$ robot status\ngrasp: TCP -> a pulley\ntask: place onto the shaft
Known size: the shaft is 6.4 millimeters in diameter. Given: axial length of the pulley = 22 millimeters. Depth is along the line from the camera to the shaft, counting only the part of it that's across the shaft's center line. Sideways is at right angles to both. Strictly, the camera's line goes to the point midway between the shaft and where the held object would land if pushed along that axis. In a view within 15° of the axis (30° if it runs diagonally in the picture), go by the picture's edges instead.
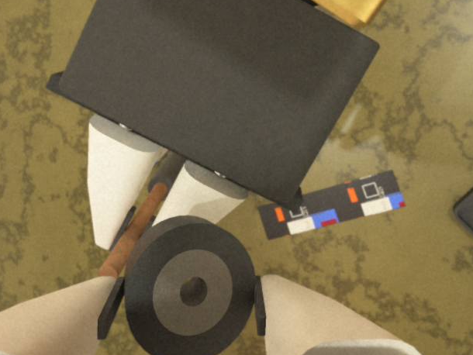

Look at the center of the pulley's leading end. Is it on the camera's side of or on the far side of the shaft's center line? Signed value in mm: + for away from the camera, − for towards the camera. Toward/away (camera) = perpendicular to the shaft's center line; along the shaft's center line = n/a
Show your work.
Leading end at (181, 272), shaft at (107, 275)
Gap along the axis ≈ 8.0 mm
Pushed straight on, it lands at (186, 256)
Its miss has a component of 49.0 px towards the camera
Scale that way ≈ 2.85 px/mm
Offset = 49.0 / 2.85 = 17.2 mm
Answer: -17.2

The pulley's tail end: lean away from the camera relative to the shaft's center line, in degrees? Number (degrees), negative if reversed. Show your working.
Leading end at (181, 272)
20 mm back along its center line: (192, 289)
If it were straight, that would be at (165, 321)
The difference has a component of 32.7 px towards the camera
At about 3.57 px/mm, that's 32.7 / 3.57 = 9.2 mm
Its tail end leans asin(9.2 / 20) = 27° that way, so its leading end points away from the camera
Answer: -27

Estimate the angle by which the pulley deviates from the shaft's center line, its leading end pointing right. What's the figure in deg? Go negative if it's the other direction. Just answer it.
-8
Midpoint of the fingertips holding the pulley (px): (190, 284)
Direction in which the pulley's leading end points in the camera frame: [-0.33, 0.19, 0.93]
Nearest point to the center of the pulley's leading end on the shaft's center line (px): (97, 292)
